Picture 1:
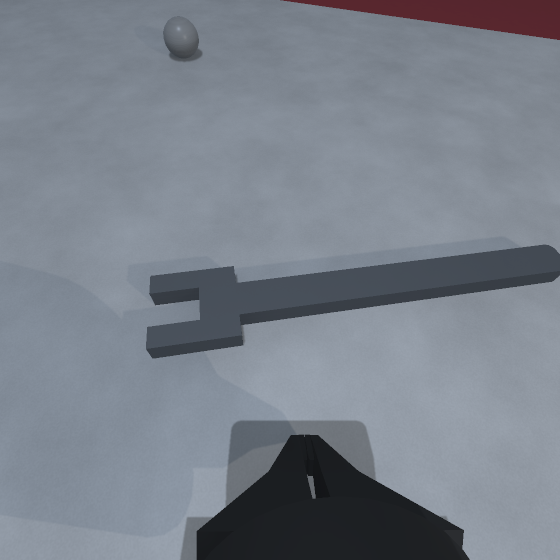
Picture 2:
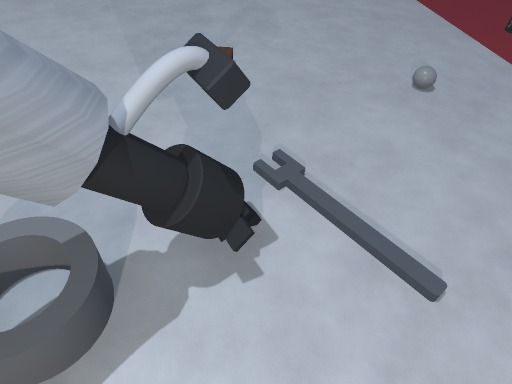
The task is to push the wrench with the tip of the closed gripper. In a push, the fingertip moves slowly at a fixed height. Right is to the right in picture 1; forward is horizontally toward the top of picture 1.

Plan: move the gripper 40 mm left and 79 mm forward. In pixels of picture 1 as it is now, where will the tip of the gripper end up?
(221, 277)

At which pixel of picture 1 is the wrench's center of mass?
(349, 289)

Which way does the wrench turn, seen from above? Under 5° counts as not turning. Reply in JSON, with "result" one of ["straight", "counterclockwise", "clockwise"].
{"result": "clockwise"}

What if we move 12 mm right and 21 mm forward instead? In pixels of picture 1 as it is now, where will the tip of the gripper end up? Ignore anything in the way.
(329, 388)
